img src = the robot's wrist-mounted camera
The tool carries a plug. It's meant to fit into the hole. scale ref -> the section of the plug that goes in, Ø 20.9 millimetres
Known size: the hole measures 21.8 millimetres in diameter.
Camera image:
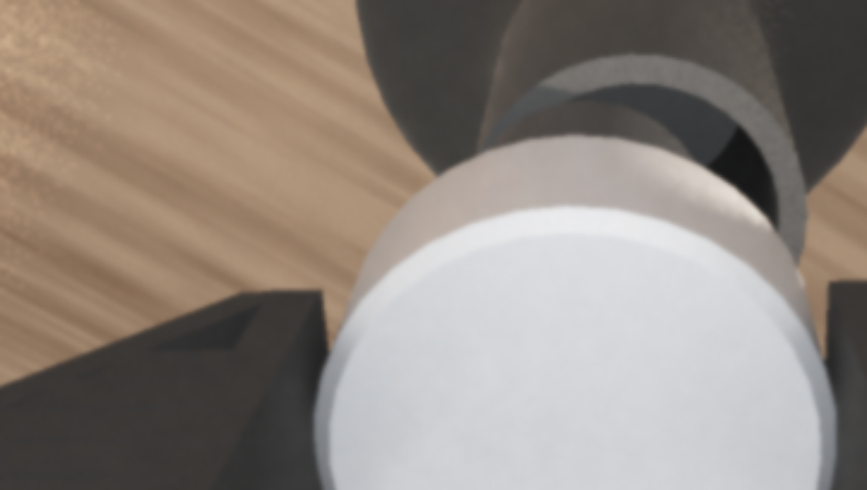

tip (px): [587, 218]
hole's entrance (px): [635, 222]
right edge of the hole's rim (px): [778, 224]
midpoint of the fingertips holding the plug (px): [578, 400]
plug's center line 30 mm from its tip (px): [577, 409]
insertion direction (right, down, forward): [0.02, -0.48, 0.88]
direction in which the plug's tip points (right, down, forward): [0.02, -0.48, 0.88]
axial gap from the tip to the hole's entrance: 1 mm
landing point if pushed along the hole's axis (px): [587, 212]
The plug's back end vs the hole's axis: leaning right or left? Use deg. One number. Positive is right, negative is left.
0.0
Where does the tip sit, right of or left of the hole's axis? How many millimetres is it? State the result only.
left, 4 mm
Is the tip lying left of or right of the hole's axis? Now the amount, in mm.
left, 4 mm
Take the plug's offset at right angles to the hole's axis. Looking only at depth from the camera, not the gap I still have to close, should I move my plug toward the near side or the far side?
Toward the far side.
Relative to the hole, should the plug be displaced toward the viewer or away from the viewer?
Away from the viewer
